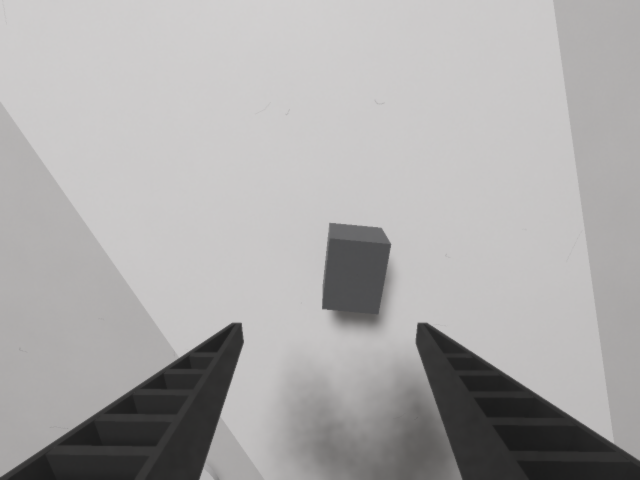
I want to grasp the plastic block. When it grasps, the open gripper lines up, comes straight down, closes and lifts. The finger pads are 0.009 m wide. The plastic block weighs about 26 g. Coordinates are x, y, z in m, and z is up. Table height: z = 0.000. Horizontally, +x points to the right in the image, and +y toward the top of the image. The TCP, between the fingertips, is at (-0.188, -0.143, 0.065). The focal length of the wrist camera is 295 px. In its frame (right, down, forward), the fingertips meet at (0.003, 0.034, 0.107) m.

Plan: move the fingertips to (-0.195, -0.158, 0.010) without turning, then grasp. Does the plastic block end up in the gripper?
No.

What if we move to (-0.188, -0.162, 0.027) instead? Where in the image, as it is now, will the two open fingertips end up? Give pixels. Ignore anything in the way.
(266, 316) and (390, 316)

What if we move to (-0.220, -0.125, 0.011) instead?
(206, 237) and (327, 236)

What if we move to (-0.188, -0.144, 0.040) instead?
(257, 298) and (400, 298)

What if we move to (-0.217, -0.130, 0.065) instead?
(157, 299) and (335, 298)
